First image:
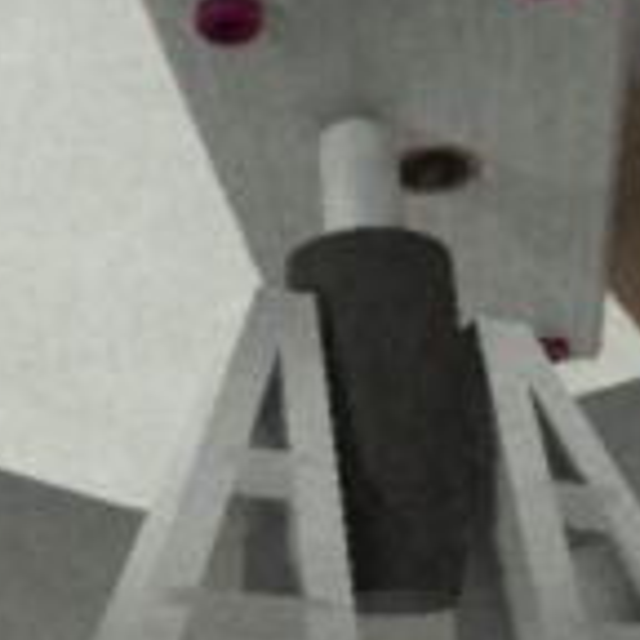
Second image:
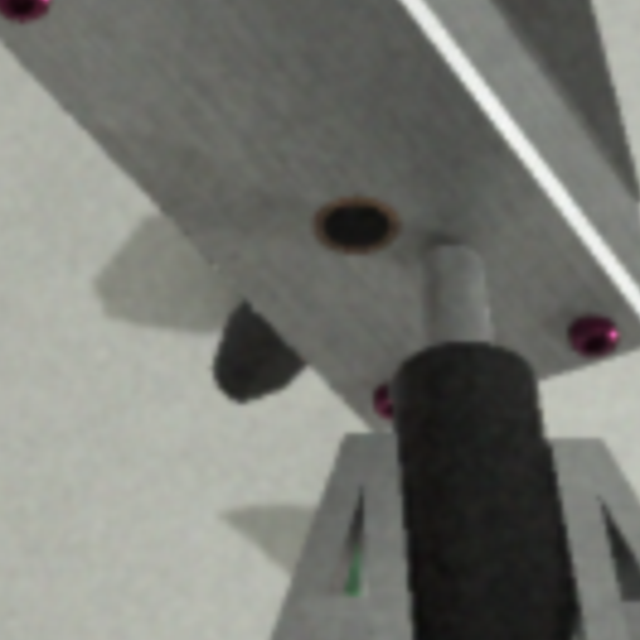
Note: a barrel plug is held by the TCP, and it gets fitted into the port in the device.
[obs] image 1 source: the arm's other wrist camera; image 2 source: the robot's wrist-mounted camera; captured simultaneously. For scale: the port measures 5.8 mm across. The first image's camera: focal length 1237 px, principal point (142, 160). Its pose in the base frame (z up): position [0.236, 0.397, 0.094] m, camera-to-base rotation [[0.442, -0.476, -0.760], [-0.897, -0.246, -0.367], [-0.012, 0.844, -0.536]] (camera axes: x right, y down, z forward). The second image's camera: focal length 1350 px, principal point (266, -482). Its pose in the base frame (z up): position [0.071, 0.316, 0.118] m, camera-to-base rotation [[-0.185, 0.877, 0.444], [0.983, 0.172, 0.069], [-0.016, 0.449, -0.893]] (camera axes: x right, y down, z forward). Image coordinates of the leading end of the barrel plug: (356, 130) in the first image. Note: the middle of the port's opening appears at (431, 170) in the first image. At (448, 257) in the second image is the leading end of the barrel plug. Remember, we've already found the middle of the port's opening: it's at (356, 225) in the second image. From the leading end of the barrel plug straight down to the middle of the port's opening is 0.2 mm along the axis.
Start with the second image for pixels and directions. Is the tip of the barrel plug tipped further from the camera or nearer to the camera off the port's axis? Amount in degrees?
1° further
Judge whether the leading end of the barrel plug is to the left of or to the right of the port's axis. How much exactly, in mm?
7.6 mm right
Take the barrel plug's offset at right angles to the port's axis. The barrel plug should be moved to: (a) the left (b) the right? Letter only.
a
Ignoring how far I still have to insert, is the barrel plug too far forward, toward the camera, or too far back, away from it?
It's too far back.
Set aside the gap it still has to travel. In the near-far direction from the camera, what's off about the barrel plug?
It's too far from the camera.
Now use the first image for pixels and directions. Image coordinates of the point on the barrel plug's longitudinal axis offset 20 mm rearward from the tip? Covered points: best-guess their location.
(378, 389)
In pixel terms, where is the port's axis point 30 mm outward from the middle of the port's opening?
(484, 565)
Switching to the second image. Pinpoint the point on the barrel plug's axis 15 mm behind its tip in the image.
(470, 440)
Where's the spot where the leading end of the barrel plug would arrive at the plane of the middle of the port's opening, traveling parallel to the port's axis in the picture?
(448, 255)
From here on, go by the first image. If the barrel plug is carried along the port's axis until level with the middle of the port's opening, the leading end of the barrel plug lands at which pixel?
(355, 128)
